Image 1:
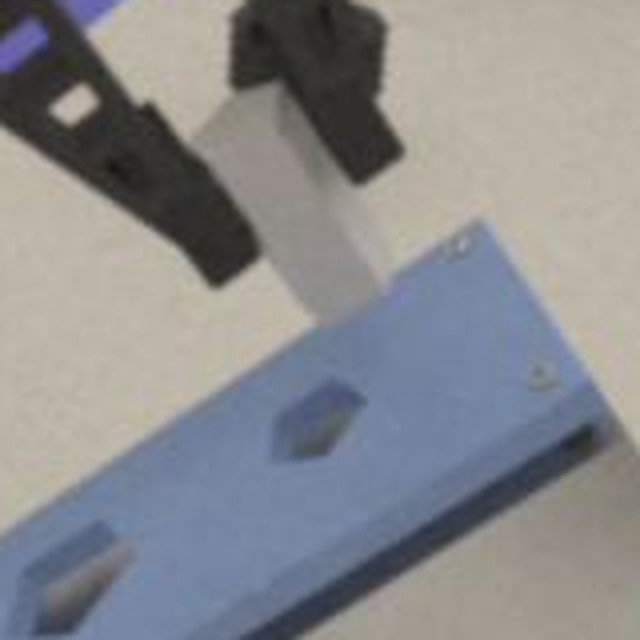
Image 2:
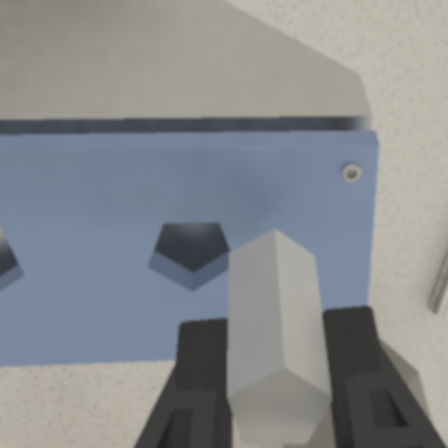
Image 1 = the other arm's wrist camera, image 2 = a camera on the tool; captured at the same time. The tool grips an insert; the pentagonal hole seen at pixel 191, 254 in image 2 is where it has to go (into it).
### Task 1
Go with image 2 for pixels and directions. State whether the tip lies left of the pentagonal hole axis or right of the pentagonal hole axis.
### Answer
Right

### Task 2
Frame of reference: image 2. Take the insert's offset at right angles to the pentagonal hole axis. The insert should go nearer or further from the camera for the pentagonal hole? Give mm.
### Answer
Further, 6.8 mm.

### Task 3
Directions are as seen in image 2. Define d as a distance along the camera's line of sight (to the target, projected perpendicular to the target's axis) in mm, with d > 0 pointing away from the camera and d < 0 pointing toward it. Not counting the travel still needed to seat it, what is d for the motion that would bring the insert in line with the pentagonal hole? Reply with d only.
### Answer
6.8
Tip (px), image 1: [349, 287]
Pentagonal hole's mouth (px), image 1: [313, 423]
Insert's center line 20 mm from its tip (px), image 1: [277, 183]
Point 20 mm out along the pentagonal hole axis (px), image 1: [239, 327]
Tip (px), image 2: [270, 265]
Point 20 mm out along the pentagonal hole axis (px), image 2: [185, 330]
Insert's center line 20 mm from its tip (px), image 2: [275, 351]
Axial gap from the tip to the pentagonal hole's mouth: 11.9 mm
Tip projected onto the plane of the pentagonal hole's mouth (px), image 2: [268, 224]
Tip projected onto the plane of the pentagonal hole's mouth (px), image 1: [390, 344]

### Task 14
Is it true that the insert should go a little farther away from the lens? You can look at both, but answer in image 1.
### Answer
No

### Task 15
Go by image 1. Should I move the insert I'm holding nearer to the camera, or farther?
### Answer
I should move it nearer.
